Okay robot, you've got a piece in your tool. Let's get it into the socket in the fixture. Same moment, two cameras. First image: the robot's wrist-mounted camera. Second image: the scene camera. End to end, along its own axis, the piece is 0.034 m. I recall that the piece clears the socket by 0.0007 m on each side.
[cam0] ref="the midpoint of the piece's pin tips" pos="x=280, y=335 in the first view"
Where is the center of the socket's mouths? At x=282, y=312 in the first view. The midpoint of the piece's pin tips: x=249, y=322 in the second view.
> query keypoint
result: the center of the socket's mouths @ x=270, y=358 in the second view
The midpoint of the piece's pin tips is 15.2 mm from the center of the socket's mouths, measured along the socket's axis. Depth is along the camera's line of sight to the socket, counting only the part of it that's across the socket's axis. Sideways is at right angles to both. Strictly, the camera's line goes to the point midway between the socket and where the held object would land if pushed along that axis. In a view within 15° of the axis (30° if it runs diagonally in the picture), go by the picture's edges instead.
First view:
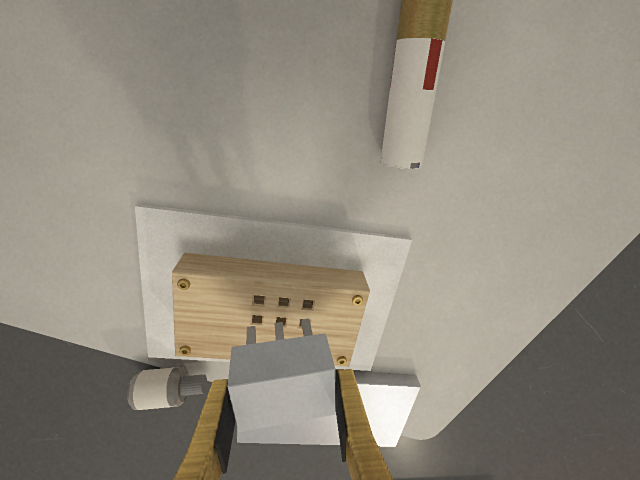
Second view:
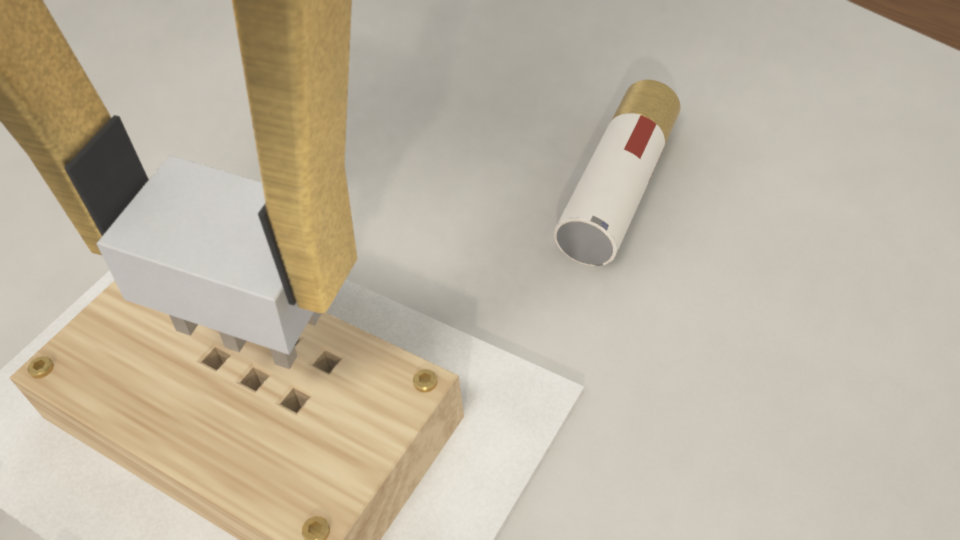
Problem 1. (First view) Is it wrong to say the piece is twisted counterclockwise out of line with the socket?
No
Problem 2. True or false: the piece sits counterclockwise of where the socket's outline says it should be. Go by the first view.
True.
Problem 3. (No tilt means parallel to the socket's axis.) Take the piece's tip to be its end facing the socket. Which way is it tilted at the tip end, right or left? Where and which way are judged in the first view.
left
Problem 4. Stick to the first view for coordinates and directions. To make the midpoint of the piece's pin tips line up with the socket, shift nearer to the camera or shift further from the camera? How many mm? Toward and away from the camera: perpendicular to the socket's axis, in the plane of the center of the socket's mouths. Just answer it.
1.0 mm nearer
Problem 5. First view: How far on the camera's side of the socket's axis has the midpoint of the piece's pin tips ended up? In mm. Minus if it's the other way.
-1.0
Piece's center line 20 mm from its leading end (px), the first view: x=282, y=371
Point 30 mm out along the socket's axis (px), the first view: x=279, y=359
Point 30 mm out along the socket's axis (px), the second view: x=236, y=276
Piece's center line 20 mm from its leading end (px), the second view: x=232, y=266
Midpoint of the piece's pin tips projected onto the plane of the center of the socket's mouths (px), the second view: x=266, y=360
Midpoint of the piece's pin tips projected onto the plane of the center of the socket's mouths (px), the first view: x=281, y=314
